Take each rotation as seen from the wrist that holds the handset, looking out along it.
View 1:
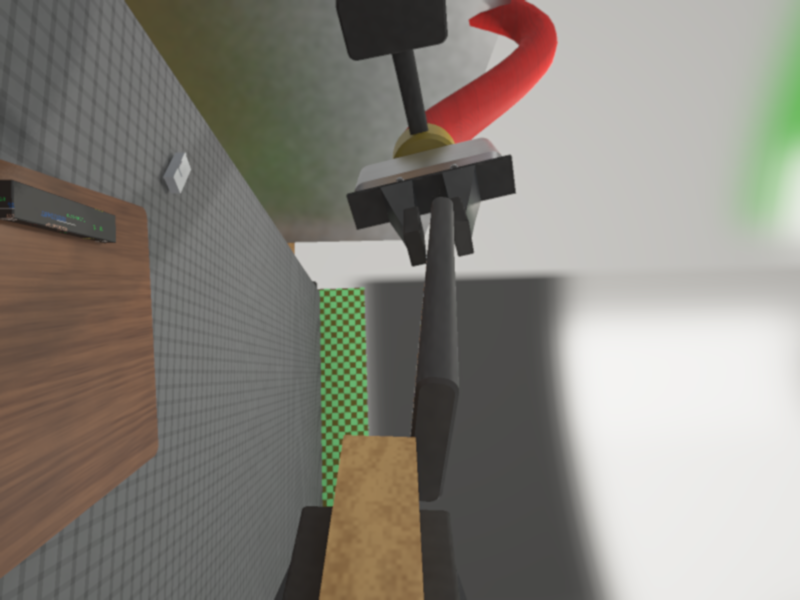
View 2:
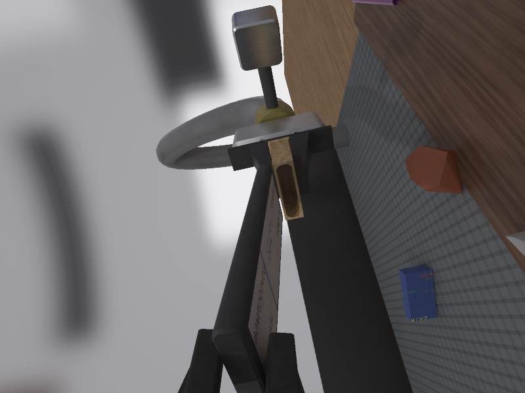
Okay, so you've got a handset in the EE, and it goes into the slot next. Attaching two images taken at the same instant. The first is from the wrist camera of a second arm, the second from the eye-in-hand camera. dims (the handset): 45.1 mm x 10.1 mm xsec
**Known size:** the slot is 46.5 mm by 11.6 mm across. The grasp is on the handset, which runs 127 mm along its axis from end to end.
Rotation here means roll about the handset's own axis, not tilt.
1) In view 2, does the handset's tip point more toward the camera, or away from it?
Away
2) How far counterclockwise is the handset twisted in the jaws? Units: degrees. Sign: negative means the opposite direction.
17
